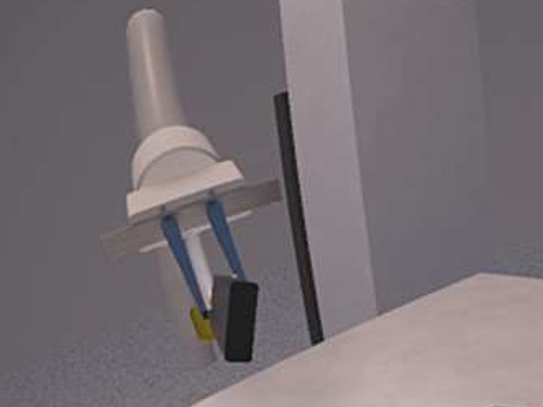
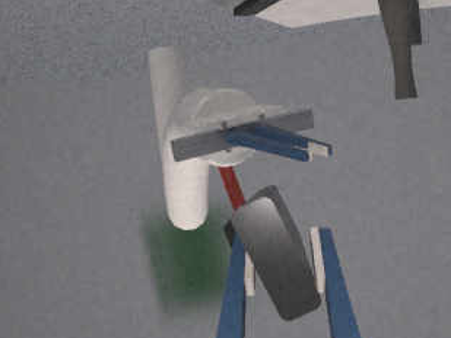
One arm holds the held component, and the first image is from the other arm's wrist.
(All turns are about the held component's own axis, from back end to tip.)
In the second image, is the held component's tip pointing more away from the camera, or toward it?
away

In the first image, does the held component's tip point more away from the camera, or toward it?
toward

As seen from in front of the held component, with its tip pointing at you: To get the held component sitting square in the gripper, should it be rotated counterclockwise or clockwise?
counterclockwise

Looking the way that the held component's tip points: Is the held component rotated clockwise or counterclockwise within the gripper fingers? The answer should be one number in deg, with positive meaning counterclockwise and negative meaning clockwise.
24
